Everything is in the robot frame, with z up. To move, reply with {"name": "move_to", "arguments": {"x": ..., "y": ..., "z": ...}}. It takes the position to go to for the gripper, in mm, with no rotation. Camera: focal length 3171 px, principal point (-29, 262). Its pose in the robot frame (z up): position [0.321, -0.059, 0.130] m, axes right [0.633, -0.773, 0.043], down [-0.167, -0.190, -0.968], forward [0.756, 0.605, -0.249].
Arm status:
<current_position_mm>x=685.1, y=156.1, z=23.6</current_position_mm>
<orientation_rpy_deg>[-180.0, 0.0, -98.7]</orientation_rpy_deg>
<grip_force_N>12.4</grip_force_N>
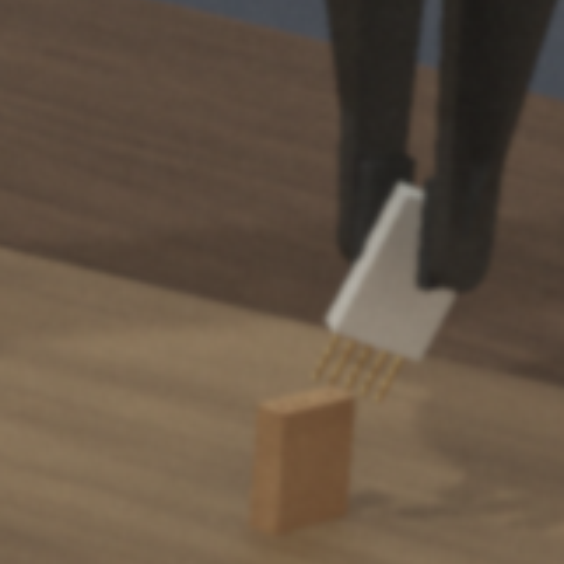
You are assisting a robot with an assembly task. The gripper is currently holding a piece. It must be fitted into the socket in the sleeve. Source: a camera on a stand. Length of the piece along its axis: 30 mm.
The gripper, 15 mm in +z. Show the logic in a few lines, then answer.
Now at x=685.1, y=156.1, z=23.6
Move by x=0.0, y=0.0, z=15.0
x: 685.1 + 0.0 = 685.1
y: 156.1 + 0.0 = 156.1
z: 23.6 + 15.0 = 38.6
=> {"name": "move_to", "arguments": {"x": 685.1, "y": 156.1, "z": 38.6}}
